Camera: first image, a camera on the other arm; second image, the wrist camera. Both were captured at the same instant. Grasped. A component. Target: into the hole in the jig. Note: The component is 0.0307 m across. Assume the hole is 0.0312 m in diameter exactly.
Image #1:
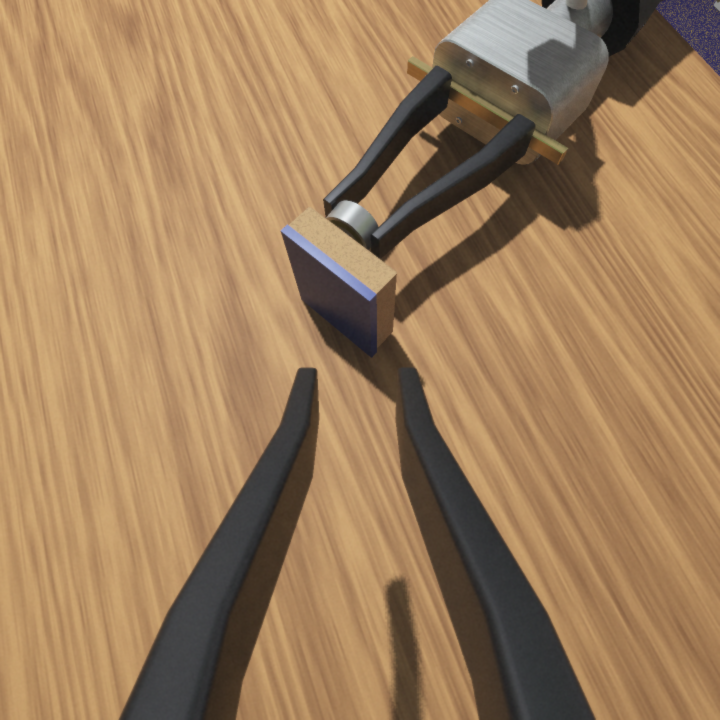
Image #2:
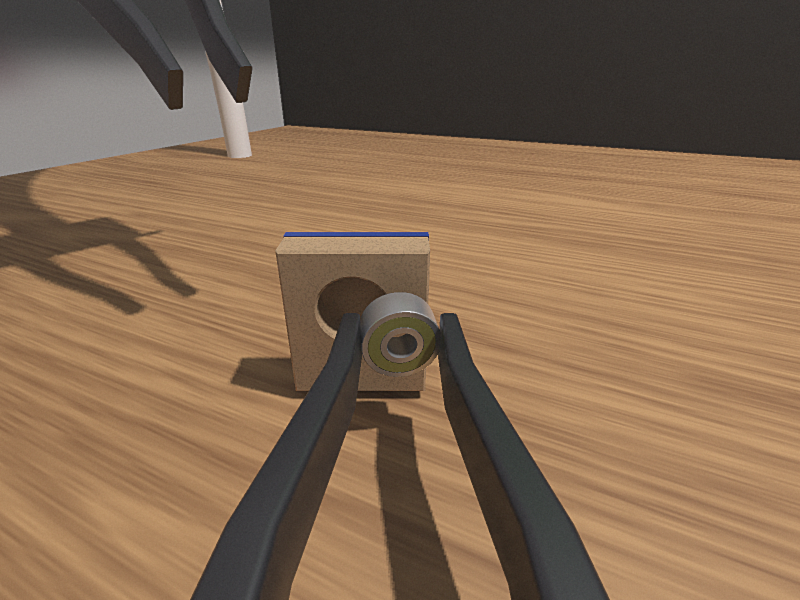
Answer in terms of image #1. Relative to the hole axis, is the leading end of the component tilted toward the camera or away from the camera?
Toward

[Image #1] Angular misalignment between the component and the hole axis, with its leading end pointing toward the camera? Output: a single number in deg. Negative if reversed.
6

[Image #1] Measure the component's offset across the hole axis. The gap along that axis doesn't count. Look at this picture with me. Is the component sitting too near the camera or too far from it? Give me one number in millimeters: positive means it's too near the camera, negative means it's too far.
-8 mm

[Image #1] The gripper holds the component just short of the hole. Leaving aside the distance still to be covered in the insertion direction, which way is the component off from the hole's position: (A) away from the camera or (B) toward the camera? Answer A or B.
A

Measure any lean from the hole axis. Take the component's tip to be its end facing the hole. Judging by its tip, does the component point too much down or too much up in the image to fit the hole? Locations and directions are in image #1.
down

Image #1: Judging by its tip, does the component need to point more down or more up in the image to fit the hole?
up
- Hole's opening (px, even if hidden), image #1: (356, 266)
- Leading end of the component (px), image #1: (344, 237)
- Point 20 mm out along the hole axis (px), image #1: (379, 243)
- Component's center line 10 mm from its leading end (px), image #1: (354, 225)
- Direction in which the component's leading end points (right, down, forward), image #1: [-0.56, 0.76, -0.32]
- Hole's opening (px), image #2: (353, 311)
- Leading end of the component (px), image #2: (396, 325)
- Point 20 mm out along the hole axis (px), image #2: (348, 337)
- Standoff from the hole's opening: 10 mm
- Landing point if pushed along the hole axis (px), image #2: (397, 312)
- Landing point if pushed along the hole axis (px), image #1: (332, 248)
